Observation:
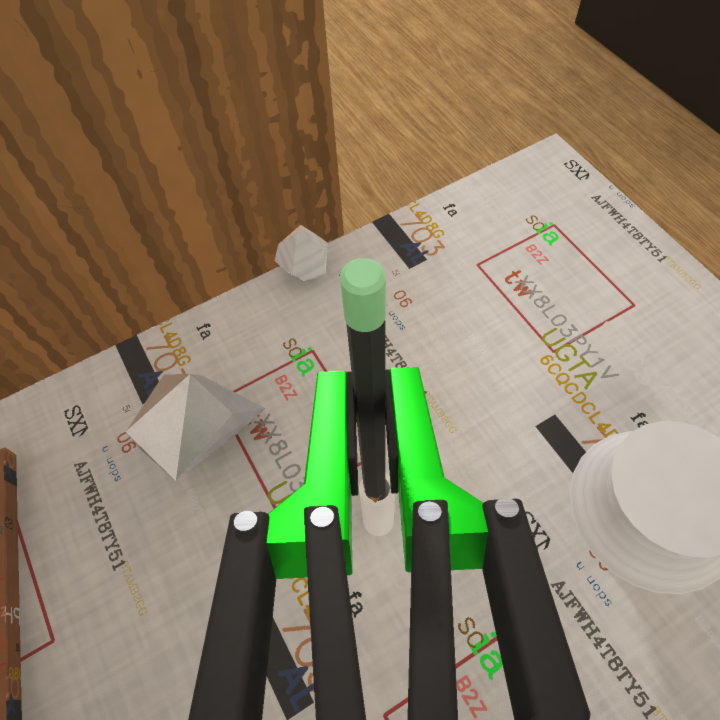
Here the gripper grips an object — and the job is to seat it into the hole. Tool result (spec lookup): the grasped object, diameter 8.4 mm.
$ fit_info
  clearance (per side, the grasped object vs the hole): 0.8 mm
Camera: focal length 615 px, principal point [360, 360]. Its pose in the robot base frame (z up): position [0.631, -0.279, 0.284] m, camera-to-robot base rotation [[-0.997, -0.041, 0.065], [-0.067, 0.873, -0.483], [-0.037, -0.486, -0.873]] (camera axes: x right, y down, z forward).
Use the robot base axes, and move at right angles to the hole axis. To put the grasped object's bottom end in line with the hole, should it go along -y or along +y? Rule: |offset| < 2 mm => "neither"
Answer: -y
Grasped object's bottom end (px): [375, 501]
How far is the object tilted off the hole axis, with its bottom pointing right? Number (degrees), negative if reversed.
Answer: 0
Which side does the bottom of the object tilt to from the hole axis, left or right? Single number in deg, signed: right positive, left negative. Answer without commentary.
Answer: 0
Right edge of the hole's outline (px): [389, 487]
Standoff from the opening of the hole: 0 mm
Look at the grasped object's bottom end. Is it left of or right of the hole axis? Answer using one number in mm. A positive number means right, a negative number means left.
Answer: -1
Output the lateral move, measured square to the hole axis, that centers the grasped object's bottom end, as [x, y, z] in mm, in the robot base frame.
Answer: [-0.4, -5.4, 0.0]
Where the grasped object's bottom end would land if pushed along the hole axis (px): [375, 501]
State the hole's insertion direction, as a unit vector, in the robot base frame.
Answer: [0.00, 0.00, -1.00]
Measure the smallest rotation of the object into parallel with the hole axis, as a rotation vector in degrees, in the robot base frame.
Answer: [0, 0, 0]
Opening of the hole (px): [377, 488]
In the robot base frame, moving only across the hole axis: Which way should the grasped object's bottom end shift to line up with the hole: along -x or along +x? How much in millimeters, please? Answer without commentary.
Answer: 0 mm
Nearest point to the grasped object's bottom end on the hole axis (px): [377, 488]
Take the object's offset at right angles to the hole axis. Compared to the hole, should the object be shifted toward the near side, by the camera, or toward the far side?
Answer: Toward the far side, 5 mm.
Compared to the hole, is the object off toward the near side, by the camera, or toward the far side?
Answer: Toward the near side, 5 mm.
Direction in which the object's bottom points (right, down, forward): [0.04, 0.49, 0.87]
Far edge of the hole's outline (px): [376, 475]
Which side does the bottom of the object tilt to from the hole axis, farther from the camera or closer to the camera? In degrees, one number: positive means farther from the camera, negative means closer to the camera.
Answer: 0
